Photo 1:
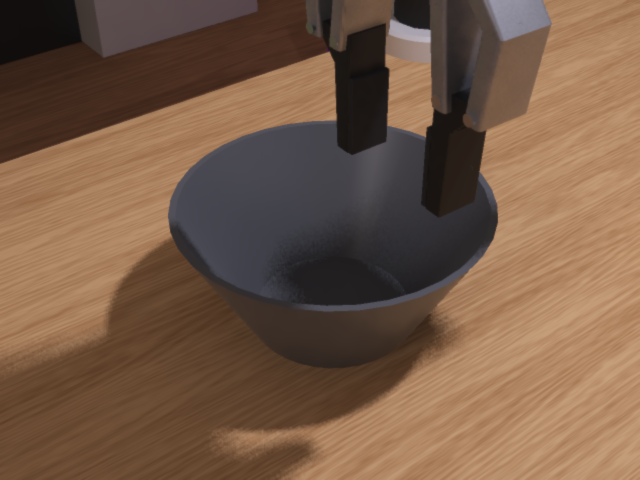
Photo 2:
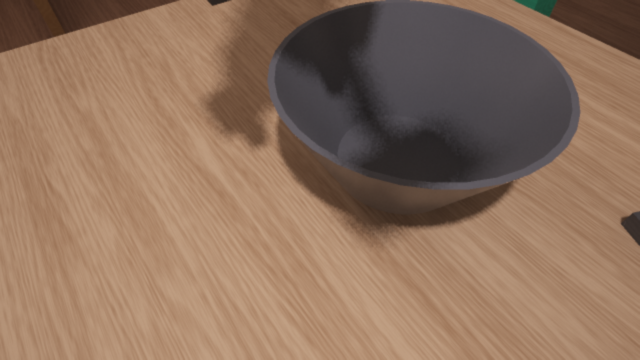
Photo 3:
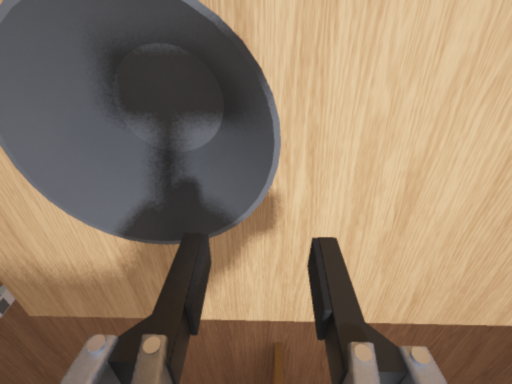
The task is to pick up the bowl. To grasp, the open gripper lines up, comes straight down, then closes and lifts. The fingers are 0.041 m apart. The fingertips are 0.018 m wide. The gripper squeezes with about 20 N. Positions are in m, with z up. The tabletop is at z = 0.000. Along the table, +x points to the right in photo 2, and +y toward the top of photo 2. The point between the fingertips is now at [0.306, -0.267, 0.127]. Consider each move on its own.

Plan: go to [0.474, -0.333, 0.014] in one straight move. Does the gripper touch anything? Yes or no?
Yes

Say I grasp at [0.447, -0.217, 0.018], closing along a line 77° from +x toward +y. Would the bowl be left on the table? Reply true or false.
true

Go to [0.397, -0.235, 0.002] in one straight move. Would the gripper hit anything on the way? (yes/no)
yes
